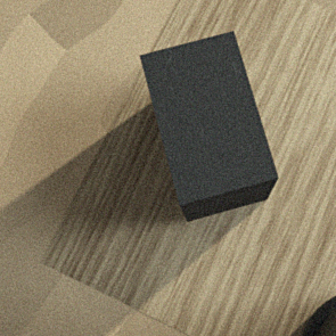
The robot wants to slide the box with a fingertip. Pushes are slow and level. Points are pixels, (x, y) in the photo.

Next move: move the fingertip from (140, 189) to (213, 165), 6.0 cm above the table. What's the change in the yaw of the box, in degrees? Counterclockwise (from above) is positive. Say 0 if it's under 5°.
31
